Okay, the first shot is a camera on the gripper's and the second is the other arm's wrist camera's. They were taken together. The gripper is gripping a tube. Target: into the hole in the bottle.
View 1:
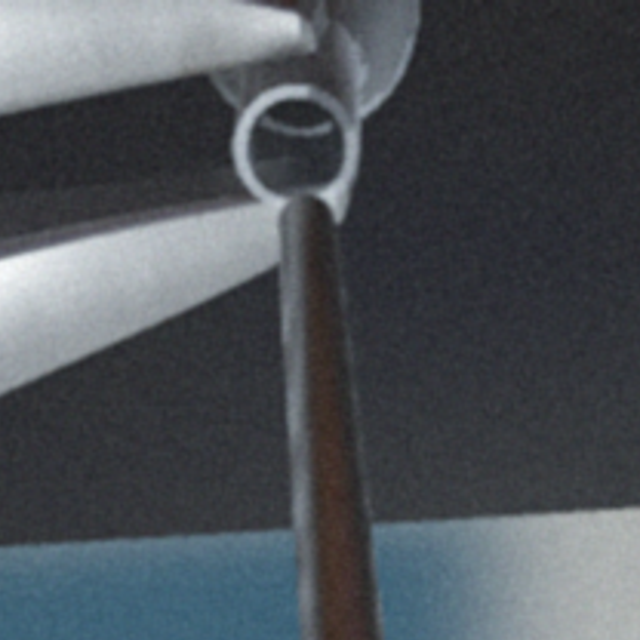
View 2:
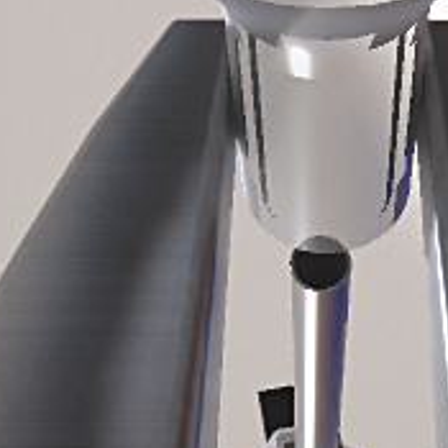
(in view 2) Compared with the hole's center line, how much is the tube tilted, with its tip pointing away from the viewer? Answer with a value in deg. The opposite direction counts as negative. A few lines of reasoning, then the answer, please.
Tip at [320, 263]
50 mm back along its center line: [318, 392]
If it were straight, that would be at [322, 409]
The difference has a component of 17.0 px away from the viewer
At about 5.96 px/mm, that's 17.0 / 5.96 = 2.9 mm
Its tail end leans asin(2.9 / 50) = 3° that way, so its tip points toward the viewer
Answer: -3
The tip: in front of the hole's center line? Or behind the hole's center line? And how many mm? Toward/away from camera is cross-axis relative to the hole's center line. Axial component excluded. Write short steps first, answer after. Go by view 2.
View 2: tip at [320, 263], hole at [326, 181]
View 1: tip at [306, 223], hole at [296, 150]
Let g be the gap along the axis, d the offset away from view 2's camera, and s the offset to the right in view 2
s ≈ -0.7 mm
In view 2 it looks 10.4 mm out along the axis: 0.52 g - 0.85 d = 10.4
In view 1 it looks 2.0 mm across the axis (right is positive): 0.96 d - 0.29 s = 2.0
Solving: g = 23.1 mm, d = 1.9 mm
Answer: behind, 1.9 mm
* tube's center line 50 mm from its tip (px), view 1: [324, 426]
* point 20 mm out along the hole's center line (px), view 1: [292, 211]
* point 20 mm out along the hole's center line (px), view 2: [326, 266]
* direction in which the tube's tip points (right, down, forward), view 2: [0.01, -0.51, -0.86]
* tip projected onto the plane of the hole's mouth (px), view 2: [319, 166]
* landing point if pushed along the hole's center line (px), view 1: [310, 152]
